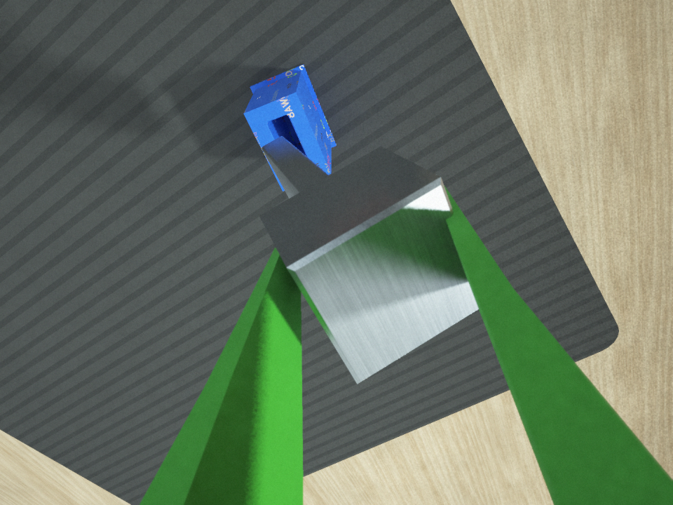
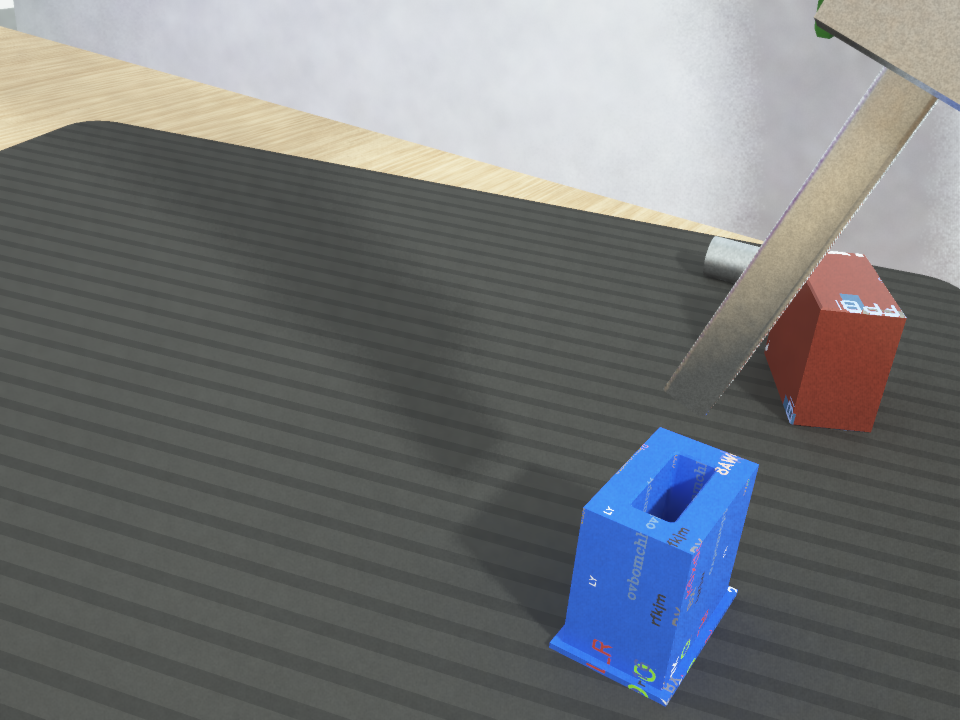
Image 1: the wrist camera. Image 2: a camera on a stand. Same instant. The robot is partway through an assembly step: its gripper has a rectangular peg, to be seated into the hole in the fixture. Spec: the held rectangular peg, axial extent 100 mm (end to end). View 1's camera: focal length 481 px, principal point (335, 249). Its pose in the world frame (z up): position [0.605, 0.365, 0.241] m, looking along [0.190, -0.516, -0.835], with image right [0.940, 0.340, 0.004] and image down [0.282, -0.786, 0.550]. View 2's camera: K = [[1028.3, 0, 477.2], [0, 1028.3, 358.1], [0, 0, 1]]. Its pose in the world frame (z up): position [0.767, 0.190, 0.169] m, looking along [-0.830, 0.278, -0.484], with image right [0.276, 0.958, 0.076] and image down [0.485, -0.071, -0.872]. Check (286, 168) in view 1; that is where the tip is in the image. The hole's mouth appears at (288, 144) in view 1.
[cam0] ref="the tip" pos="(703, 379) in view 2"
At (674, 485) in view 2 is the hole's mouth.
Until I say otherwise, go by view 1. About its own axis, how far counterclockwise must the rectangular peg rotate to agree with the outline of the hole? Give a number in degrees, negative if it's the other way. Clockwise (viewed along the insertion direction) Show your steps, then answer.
Across its tip, its midline runs from (276, 174) to (297, 162)
Matched to the hole, that would run from (275, 174) to (297, 163)
So it's rolled about 2° counterclockwise
=> -2
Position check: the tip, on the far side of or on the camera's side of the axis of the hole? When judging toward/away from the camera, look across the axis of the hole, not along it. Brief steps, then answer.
View 1: tip at (286, 168), hole at (288, 144)
View 2: tip at (703, 379), hole at (674, 485)
Let g be the gap along the axis, d the offset away from view 1's camera, and s the offset to the right in view 1
s ≈ 1.0 mm
In view 1 it looks 9.0 mm out along the axis: 0.37 g + 0.93 d - 0.01 s = 9.0
In view 2 it looks 21.4 mm out along the axis: 0.83 g - 0.35 d - 0.44 s = 21.4
Solving: g = 26.0 mm, d = -0.7 mm
=> Camera's side
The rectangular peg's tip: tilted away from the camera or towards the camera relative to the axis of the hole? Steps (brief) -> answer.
Tip at (286, 168)
50 mm back along its center line: (324, 210)
If it were straight, that would be at (272, 238)
The difference has a component of 33.1 px towards the camera
At about 2.95 px/mm, that's 33.1 / 2.95 = 11.2 mm
Its back end leans asin(11.2 / 50) = 13° that way, so its tip points away from the camera
=> Away
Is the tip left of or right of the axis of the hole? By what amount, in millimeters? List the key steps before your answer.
Tip at (286, 168), hole at (288, 144)
Gap along the axis ≈ 26.1 mm
Pushed straight in, it lands at (291, 143)
Its miss has a component of 2.4 px right
Scale that way ≈ 2.37 px/mm
Offset = 2.4 / 2.37 = 1.0 mm
=> Right, 1.0 mm
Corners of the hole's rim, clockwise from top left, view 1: (266, 122), (287, 114), (310, 165), (290, 172)
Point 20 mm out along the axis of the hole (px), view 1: (285, 163)
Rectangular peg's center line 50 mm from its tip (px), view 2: (852, 168)
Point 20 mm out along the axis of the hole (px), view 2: (691, 403)
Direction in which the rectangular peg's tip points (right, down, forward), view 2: [-0.38, 0.72, 0.58]
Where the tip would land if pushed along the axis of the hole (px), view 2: (680, 487)
